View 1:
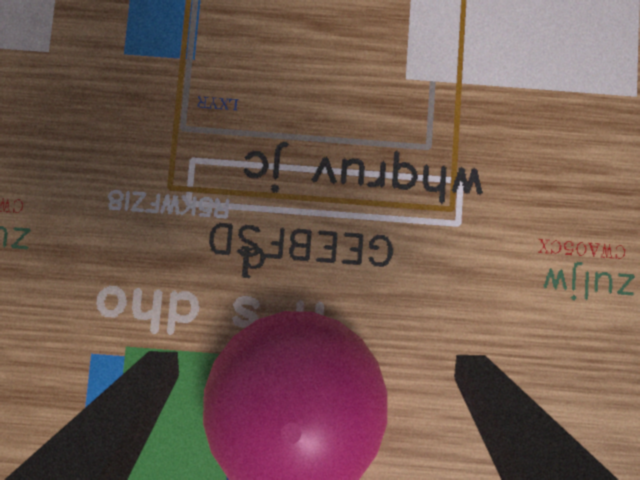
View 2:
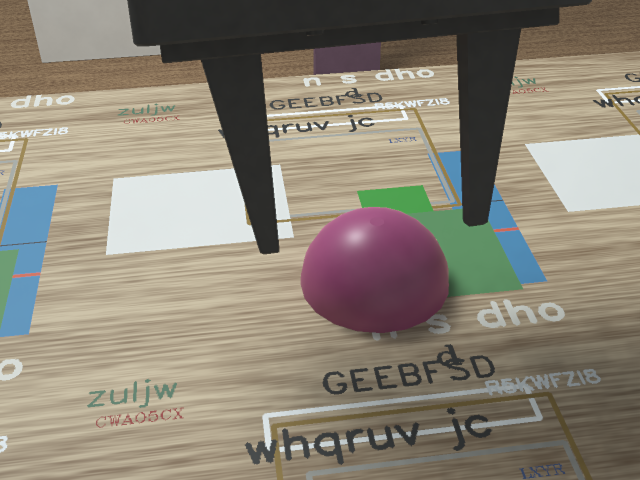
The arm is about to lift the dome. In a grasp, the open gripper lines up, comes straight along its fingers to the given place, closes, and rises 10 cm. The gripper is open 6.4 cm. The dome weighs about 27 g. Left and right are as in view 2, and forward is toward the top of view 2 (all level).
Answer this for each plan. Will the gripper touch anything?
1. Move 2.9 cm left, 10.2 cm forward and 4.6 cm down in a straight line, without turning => Yes.
